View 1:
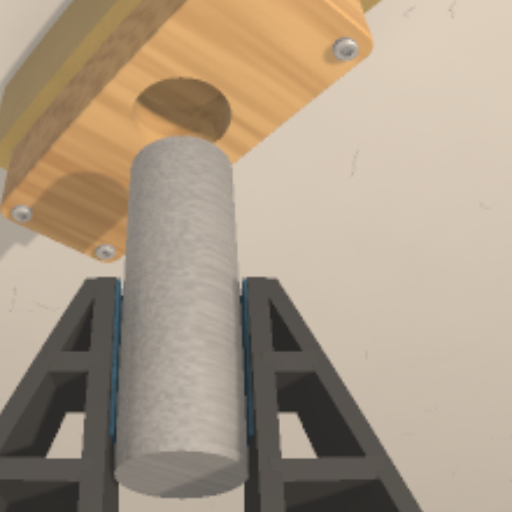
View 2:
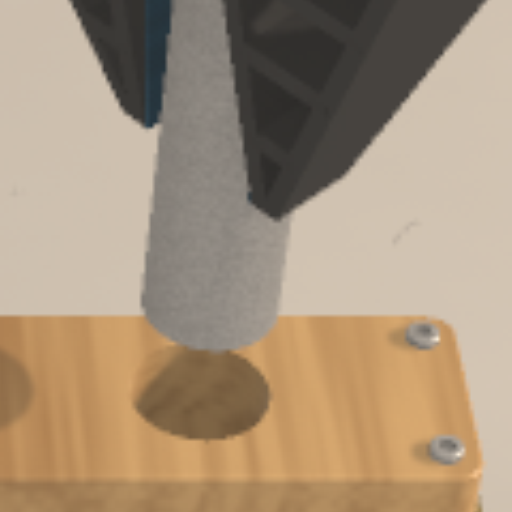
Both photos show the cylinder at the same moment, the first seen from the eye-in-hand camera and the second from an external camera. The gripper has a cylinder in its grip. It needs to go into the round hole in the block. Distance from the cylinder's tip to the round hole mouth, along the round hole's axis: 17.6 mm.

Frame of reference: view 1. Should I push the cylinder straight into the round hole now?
Yes. It's lined up and straight, so slide it straight in.
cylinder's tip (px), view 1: (181, 173)
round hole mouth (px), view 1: (181, 116)
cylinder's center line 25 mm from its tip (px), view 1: (181, 272)
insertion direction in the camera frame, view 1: [0.00, -0.84, 0.54]
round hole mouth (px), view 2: (199, 391)
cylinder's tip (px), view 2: (209, 304)
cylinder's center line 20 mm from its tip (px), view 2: (222, 202)
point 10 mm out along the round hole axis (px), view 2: (205, 342)
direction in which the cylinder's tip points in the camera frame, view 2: [-0.04, 0.75, 0.66]
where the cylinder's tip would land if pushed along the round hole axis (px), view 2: (199, 391)
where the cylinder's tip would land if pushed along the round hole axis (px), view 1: (181, 116)
